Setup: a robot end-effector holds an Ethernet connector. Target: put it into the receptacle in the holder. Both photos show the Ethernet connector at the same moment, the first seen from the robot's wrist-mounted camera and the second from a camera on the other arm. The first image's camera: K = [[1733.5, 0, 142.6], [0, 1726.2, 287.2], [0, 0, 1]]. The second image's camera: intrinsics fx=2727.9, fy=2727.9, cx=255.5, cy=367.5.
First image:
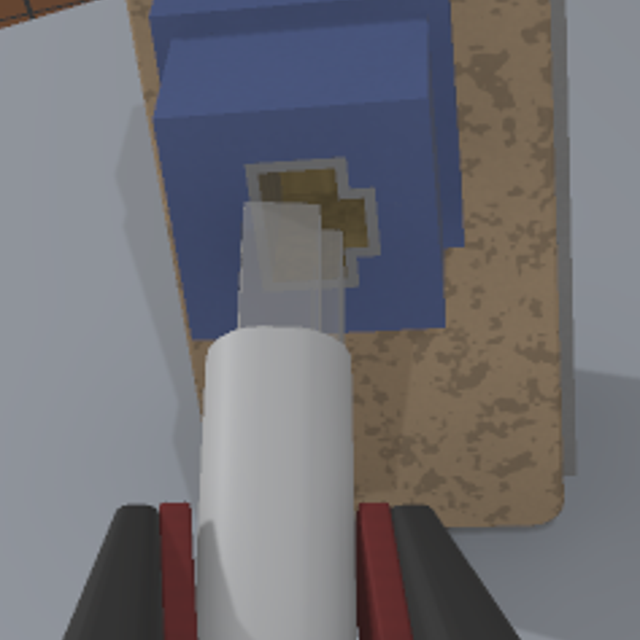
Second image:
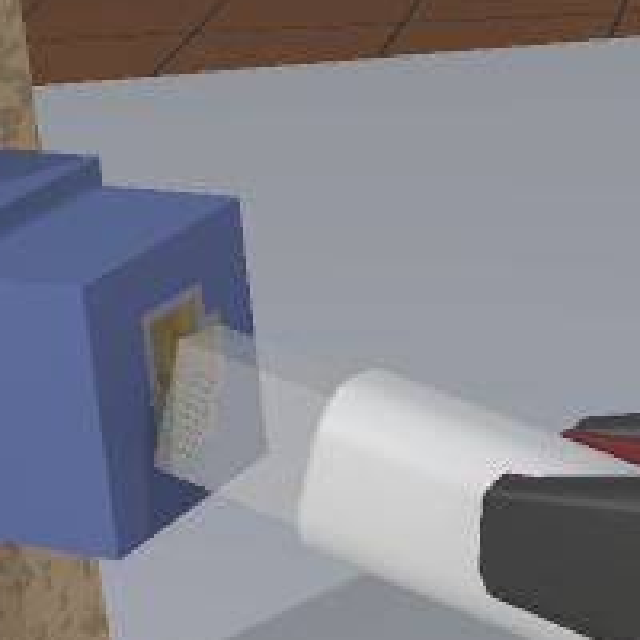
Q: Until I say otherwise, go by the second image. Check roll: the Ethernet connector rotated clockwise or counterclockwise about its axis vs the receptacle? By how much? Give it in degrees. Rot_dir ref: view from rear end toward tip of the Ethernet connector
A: Clockwise, 10.1°

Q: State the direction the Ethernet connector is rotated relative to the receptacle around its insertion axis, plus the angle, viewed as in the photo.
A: clockwise, 10.1°

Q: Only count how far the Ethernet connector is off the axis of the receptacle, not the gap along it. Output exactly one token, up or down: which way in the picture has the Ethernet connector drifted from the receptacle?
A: down

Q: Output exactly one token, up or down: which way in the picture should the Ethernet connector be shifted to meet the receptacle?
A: up

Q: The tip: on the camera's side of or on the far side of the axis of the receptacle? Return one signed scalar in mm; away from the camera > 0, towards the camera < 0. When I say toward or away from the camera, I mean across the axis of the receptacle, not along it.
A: -1.7

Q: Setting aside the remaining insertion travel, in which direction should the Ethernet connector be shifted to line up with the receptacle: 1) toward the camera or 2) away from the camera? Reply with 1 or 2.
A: 2

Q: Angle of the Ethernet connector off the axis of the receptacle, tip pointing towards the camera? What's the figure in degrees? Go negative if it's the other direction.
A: 7.4
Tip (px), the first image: (278, 244)
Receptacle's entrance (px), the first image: (303, 226)
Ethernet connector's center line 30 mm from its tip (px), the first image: (274, 532)
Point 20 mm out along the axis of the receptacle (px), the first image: (290, 363)
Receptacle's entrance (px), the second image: (180, 375)
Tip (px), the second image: (183, 394)
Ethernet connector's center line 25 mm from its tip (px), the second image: (445, 497)
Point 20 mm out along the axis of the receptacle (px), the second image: (384, 401)
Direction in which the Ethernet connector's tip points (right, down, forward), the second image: [-0.85, -0.33, 0.41]
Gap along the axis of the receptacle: 1.7 mm
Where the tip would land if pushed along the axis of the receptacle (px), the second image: (167, 391)
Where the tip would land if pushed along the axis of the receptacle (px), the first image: (279, 234)

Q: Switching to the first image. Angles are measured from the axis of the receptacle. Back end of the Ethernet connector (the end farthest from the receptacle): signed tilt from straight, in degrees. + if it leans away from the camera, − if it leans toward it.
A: 14.2°

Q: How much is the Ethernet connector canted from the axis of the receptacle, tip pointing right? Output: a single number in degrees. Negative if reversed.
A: -3.9

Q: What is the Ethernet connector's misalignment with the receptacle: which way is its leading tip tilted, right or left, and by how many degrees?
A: Left, 3.9 degrees
